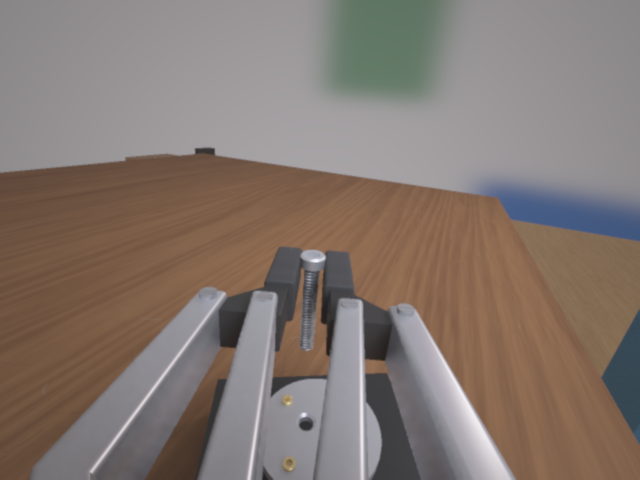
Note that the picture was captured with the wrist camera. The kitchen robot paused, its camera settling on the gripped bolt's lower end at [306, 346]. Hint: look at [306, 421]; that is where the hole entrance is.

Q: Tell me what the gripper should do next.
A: Move the gripped bolt 2.7 mm right and 0.6 mm closer to the camera. Then guide it straight in.

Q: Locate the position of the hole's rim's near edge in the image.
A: [305, 428]

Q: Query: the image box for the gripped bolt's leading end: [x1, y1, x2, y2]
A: [299, 341, 313, 351]

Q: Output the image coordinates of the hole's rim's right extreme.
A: [313, 422]

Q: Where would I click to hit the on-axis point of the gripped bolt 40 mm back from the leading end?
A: [312, 261]

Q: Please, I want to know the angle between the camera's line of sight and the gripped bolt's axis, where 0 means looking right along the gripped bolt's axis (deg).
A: 47°

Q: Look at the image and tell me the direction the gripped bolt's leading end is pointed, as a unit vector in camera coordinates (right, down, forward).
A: [-0.08, 0.91, 0.40]

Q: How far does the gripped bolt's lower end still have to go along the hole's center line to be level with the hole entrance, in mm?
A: 44.4 mm

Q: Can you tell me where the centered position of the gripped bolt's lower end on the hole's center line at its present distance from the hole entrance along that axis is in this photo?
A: [312, 347]

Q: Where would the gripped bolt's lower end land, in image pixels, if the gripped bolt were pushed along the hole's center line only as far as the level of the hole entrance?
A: [300, 420]

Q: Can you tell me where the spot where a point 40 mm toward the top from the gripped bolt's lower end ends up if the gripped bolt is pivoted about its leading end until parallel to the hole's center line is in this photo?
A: [312, 260]

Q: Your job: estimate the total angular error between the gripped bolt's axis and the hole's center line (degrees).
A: 1°
